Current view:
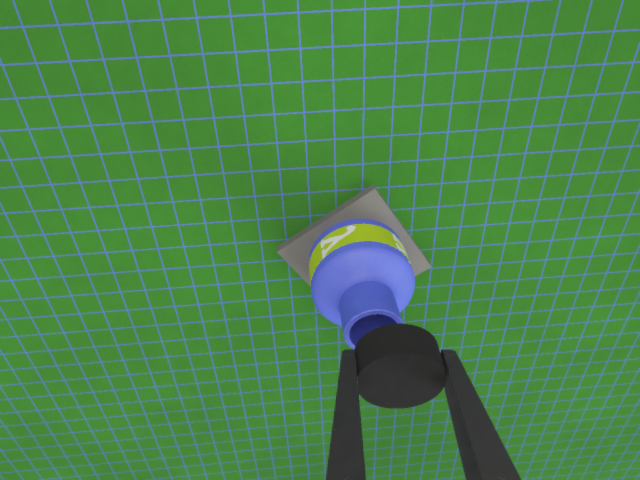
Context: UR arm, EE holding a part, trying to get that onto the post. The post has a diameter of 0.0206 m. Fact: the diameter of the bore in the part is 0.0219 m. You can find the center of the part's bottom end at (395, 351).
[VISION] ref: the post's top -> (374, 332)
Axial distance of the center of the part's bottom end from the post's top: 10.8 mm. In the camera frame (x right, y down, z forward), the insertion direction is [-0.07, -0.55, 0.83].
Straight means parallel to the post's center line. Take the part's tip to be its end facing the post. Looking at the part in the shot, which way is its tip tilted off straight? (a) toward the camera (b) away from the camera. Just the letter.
a

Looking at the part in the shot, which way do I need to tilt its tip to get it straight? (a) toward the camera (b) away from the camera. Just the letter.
b

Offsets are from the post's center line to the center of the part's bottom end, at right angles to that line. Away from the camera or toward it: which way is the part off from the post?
toward

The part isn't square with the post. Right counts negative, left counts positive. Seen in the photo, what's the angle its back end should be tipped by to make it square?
-5°

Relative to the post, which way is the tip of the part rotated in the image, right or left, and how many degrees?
Right, 5 degrees
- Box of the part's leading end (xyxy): [353, 323, 438, 377]
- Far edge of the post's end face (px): (379, 352)
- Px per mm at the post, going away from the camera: 2.1
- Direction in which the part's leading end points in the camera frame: [0.00, -0.60, 0.80]
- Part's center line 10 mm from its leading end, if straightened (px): (402, 377)
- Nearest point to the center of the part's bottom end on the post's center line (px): (380, 357)
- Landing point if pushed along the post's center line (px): (388, 327)
